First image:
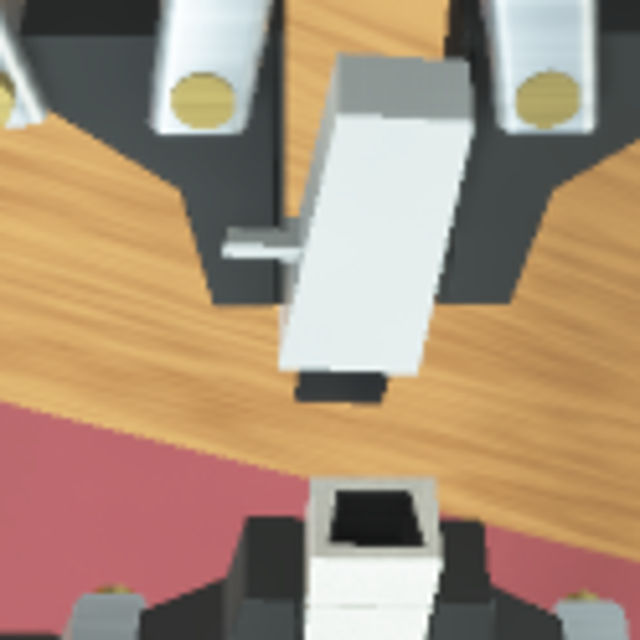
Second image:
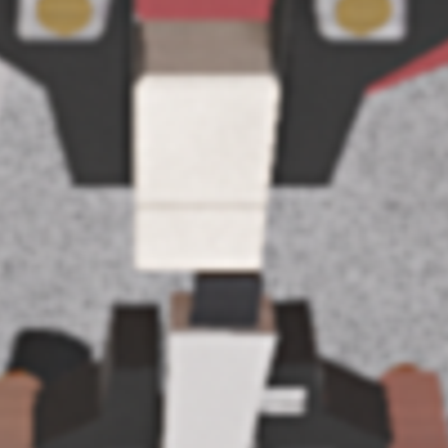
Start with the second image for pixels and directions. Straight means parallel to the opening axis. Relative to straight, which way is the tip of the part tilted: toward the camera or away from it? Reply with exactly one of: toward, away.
away
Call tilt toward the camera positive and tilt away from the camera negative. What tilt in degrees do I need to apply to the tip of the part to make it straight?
+7.5°
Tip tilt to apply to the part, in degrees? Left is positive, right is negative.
+2.3°
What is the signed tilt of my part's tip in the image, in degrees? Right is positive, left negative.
2.3°
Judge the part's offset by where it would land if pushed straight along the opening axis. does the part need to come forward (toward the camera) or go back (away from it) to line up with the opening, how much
forward, 7 mm
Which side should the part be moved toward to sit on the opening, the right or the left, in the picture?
left
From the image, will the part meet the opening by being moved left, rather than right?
Yes
